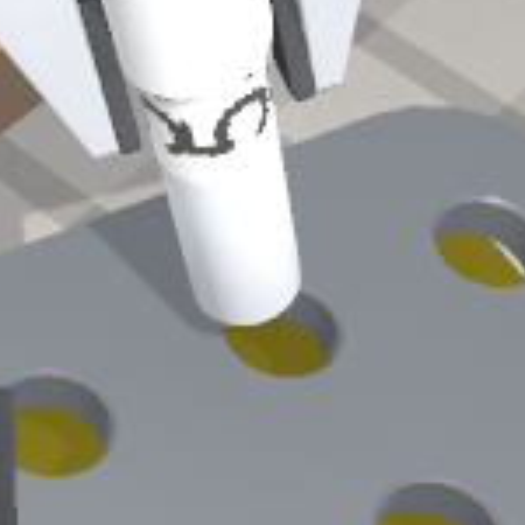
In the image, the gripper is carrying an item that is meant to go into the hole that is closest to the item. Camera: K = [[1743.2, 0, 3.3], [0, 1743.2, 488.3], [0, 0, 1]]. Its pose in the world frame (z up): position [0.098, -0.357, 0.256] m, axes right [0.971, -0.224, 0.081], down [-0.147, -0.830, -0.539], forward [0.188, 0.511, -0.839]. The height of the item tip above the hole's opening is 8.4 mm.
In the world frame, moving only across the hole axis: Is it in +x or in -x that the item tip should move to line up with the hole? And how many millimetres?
+x, 6 mm
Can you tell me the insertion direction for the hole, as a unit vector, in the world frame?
[0.00, 0.00, -1.00]
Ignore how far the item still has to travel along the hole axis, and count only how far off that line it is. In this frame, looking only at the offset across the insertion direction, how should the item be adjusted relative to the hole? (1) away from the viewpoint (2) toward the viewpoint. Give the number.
1
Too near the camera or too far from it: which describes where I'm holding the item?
Too near the camera.
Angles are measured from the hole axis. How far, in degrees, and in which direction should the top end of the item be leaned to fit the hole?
16° to the right
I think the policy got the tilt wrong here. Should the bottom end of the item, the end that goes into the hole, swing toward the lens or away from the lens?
toward
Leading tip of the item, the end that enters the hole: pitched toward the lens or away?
Away
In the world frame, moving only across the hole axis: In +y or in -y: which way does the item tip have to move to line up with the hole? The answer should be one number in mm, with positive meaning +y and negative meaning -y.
0
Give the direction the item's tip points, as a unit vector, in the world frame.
[0.33, 0.00, -0.95]
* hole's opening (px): (281, 326)
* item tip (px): (247, 284)
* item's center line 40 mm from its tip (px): (190, 20)
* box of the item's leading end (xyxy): [199, 244, 296, 325]
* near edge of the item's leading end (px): (236, 325)
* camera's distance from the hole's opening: 19.5 cm
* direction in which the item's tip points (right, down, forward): [0.24, 0.46, 0.85]
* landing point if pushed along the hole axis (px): (232, 333)
